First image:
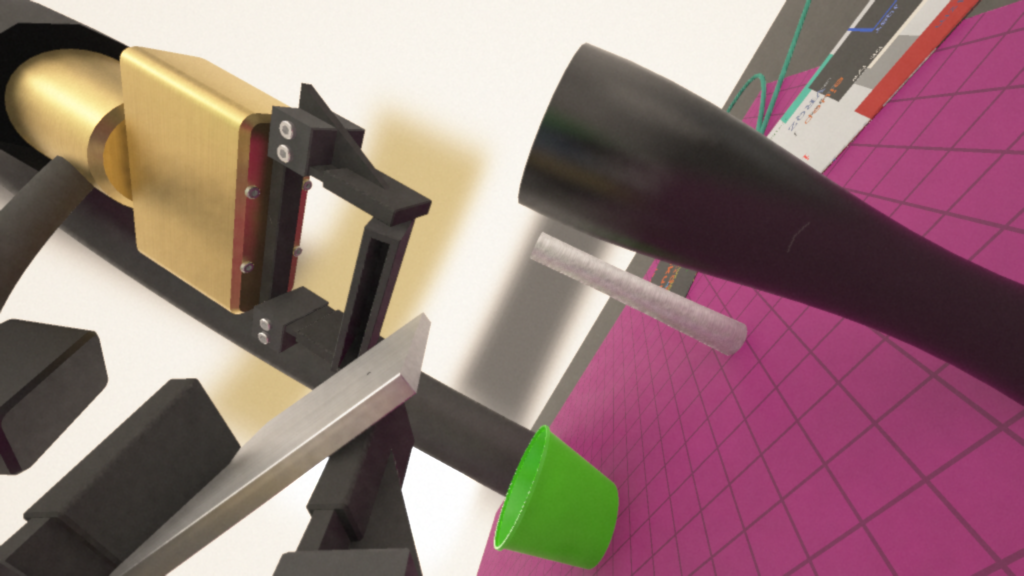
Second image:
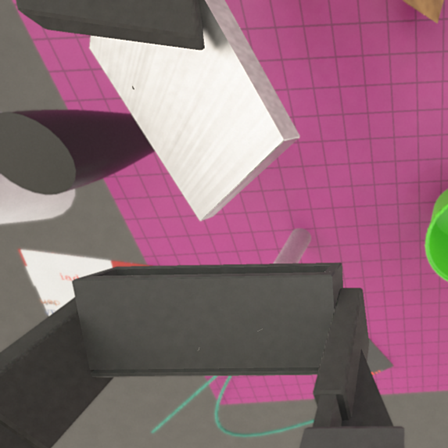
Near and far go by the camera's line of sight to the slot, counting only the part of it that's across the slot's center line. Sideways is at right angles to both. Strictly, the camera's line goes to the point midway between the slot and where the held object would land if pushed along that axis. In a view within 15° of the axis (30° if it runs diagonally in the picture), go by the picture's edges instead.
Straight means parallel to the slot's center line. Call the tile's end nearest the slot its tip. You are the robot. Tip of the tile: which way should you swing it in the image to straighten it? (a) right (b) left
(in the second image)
b
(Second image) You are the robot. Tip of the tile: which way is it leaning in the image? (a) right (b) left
a
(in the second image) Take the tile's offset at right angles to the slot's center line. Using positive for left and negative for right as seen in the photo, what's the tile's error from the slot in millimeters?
-7.9 mm
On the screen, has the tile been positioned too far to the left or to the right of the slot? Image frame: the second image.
It has been positioned too far to the right.
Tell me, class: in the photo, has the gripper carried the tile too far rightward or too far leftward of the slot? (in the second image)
It has carried it too far rightward.
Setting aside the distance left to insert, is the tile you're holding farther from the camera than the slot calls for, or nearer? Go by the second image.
Farther
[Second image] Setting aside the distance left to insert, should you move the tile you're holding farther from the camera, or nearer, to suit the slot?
Nearer
